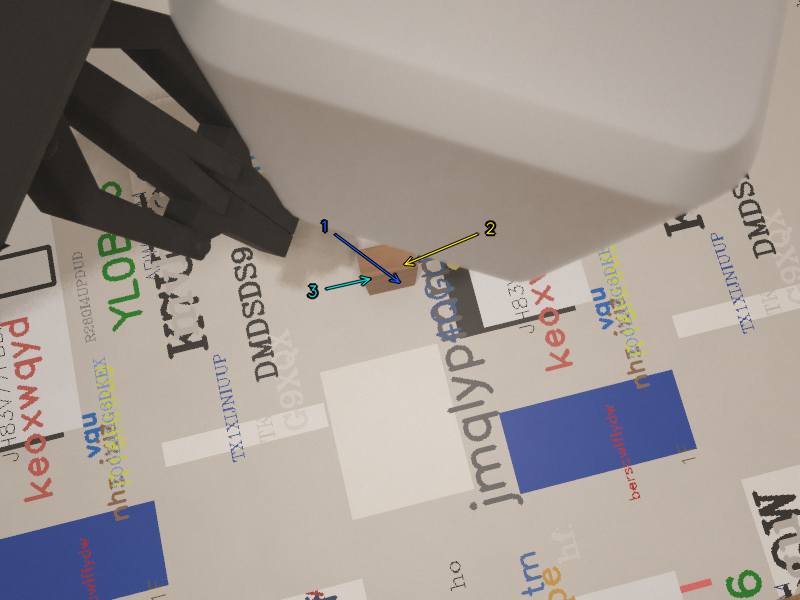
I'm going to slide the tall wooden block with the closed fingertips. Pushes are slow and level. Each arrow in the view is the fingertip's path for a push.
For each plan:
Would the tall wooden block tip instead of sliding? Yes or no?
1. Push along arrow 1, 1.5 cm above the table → No
